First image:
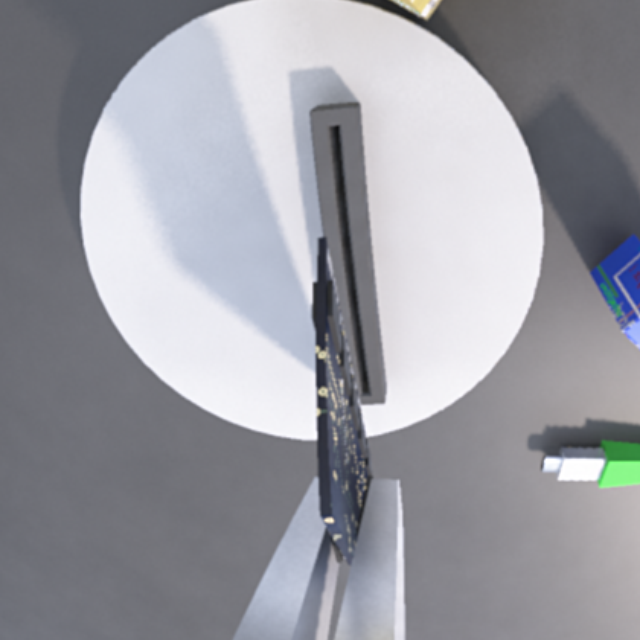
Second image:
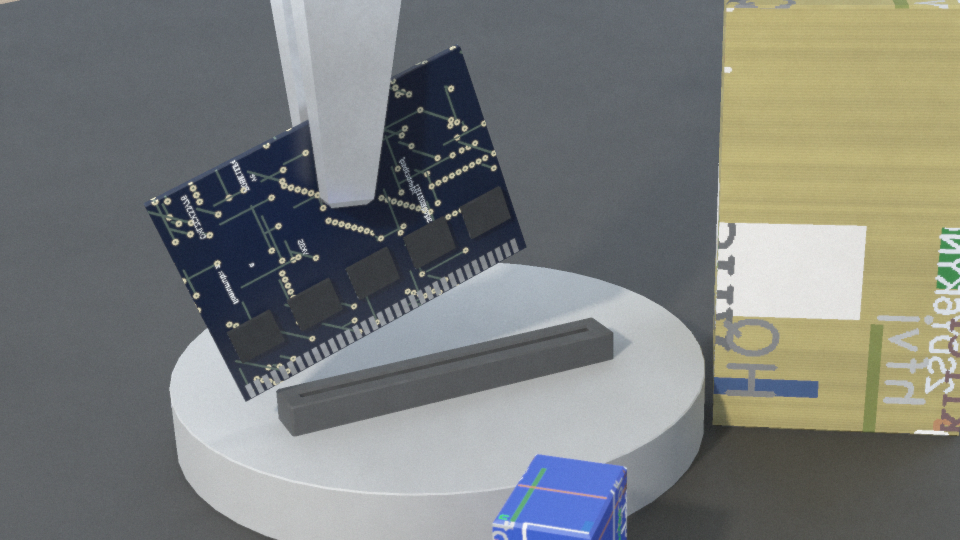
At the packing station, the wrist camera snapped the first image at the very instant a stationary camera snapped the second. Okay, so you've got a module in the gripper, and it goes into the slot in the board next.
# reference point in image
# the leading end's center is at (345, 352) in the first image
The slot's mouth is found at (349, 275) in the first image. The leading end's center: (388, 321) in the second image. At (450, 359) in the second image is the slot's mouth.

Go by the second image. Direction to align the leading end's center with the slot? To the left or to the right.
Right
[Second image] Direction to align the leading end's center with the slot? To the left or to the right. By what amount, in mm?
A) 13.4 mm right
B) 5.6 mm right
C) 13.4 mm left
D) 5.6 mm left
A
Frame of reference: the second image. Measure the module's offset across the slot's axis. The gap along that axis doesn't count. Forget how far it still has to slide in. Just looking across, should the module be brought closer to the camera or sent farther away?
farther away
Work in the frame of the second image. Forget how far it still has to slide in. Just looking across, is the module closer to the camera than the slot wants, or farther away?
closer
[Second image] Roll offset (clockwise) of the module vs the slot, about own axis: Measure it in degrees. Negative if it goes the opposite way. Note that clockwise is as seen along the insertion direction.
0.9
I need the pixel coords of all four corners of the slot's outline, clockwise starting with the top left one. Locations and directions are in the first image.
(328, 129), (339, 128), (369, 392), (361, 392)
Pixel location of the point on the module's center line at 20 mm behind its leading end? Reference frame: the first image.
(349, 428)
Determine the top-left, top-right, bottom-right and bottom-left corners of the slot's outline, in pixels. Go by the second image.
(302, 391), (583, 326), (588, 329), (305, 395)
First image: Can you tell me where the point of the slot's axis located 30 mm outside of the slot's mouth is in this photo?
(328, 343)
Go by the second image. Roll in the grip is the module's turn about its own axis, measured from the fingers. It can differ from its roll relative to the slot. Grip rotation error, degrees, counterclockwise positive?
-2.2°
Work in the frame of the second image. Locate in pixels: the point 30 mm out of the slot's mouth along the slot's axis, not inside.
(445, 234)
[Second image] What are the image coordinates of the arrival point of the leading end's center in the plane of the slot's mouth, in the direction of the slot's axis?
(391, 371)
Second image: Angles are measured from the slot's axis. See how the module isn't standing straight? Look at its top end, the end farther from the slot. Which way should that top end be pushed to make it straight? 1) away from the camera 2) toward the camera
1
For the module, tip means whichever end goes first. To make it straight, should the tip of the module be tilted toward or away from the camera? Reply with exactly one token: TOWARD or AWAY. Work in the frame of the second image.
TOWARD
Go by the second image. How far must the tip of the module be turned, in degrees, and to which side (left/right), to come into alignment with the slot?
15.2 degrees, left
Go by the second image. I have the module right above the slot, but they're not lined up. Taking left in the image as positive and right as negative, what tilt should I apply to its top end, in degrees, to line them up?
-15.2°
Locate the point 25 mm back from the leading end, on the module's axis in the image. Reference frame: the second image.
(351, 232)
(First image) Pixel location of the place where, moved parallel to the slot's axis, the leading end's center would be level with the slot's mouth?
(352, 326)
